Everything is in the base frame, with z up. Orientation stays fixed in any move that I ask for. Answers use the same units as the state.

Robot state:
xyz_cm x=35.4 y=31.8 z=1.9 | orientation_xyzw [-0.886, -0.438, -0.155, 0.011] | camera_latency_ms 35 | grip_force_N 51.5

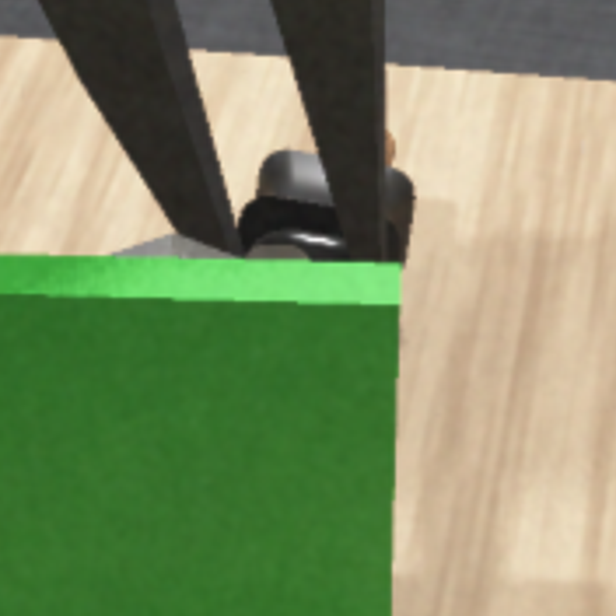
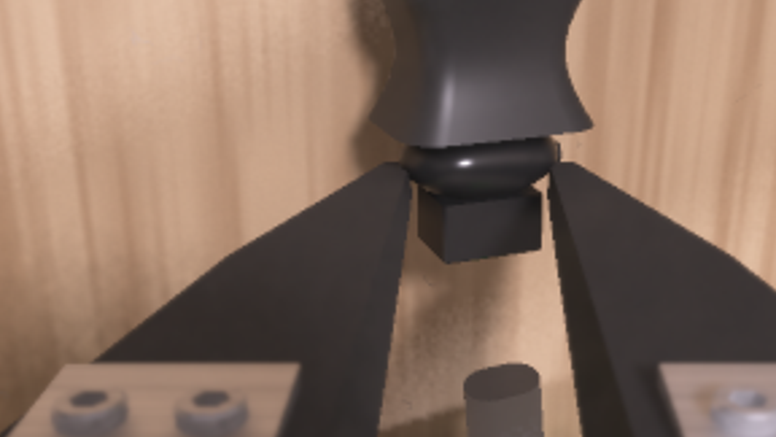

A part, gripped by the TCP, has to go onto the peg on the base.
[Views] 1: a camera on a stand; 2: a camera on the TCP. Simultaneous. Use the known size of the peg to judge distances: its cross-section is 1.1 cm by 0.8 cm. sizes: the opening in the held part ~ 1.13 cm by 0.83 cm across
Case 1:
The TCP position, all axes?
x=35.4 y=31.8 z=1.9
